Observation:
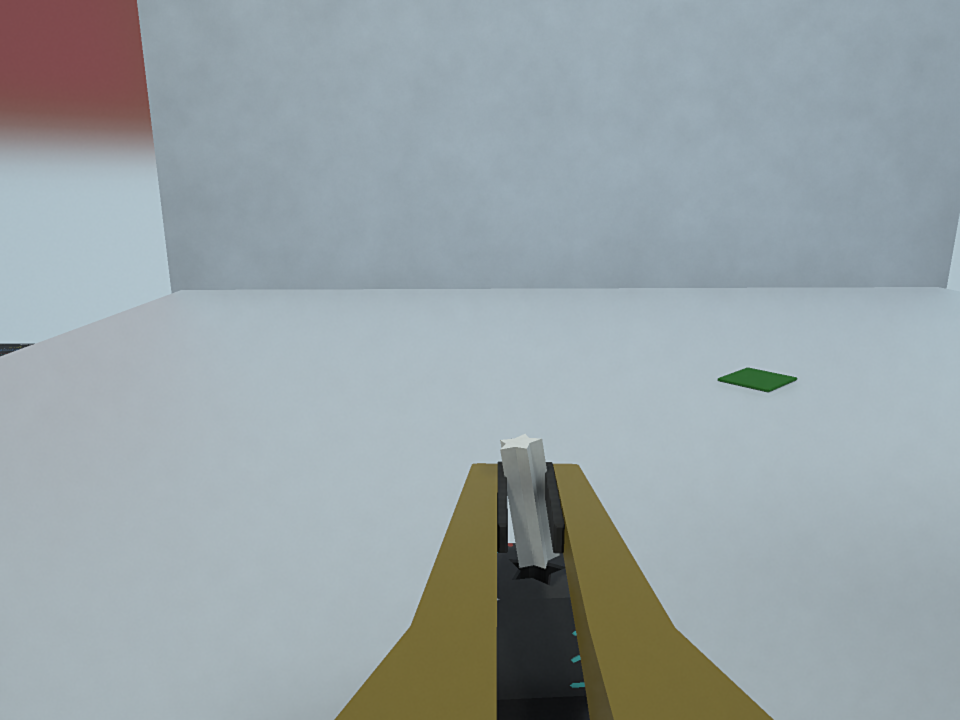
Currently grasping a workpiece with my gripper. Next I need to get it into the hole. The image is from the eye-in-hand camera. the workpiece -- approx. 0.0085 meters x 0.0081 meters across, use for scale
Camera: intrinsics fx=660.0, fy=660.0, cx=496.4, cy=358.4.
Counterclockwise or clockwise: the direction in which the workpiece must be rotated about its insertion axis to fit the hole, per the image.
counterclockwise
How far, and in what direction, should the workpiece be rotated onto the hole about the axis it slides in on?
4 degrees counterclockwise
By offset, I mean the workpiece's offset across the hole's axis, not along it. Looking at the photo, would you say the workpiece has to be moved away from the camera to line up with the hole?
Yes
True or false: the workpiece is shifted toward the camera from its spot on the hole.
True
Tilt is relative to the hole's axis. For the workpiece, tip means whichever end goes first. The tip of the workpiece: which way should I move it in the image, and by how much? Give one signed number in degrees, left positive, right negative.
9°
